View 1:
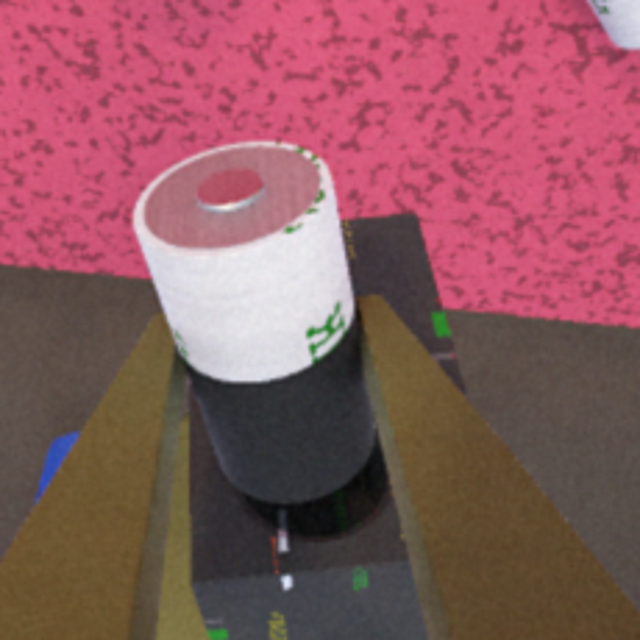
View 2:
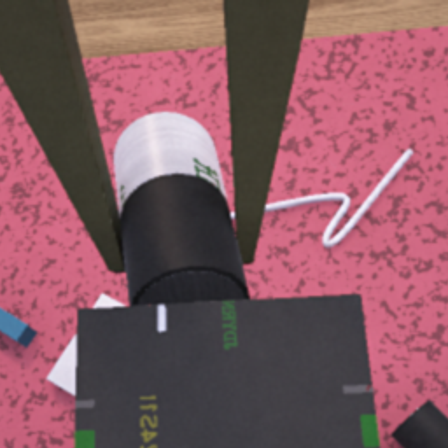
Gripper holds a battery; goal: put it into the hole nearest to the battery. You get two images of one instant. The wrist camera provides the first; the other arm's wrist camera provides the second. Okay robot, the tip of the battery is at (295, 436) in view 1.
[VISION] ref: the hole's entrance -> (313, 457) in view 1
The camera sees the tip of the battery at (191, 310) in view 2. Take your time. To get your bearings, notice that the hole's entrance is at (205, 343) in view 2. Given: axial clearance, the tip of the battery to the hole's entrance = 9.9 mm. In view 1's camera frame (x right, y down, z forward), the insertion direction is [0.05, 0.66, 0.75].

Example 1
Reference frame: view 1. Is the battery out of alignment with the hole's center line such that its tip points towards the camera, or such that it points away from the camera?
towards
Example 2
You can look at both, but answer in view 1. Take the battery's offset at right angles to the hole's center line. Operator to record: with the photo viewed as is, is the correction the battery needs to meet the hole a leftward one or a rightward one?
Rightward
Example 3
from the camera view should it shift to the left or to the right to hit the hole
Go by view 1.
to the right
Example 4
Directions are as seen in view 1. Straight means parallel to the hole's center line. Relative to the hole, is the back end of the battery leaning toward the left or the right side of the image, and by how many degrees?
Toward the left side, 8 degrees
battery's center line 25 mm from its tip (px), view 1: (272, 350)
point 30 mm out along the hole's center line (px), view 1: (310, 382)
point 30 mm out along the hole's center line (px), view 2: (201, 244)
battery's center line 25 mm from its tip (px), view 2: (179, 242)
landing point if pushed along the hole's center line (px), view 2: (192, 344)
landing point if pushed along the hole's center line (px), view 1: (297, 458)
